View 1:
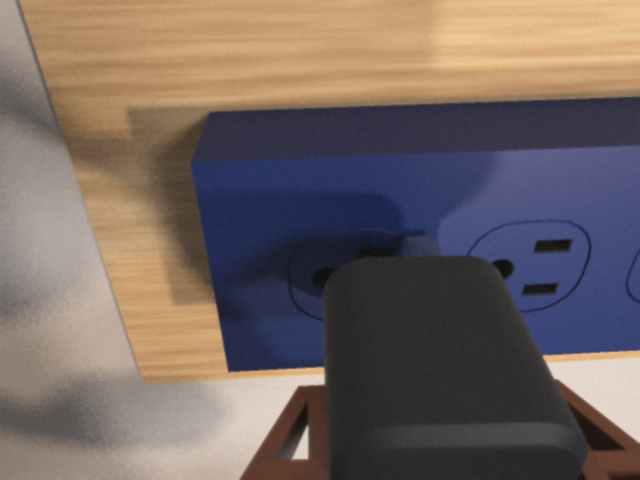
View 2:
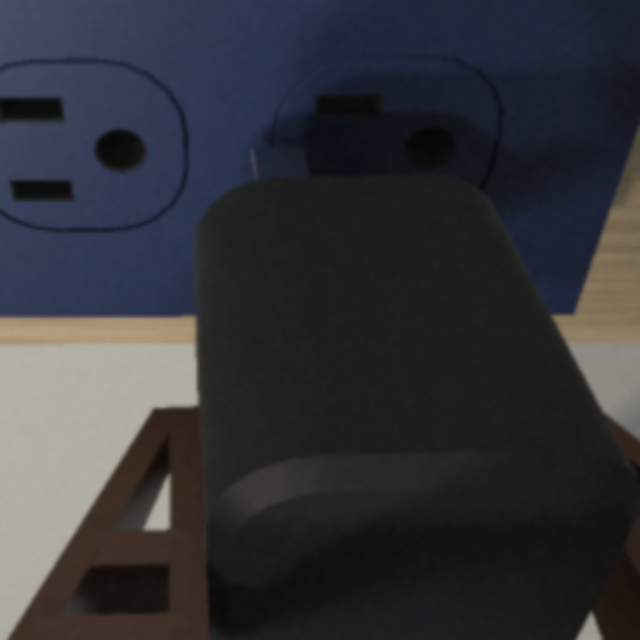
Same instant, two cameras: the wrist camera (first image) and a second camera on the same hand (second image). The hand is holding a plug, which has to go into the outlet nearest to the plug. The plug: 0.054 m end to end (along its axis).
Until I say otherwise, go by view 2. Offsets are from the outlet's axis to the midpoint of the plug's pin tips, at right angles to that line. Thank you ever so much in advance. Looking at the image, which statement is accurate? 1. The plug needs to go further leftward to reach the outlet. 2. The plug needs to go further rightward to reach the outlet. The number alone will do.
2

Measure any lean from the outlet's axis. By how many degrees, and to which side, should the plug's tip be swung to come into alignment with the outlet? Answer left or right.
1.8 degrees, right

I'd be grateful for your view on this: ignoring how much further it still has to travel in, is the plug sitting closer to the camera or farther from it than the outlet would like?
farther

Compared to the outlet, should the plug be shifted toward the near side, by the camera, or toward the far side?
Toward the near side, 2 mm.
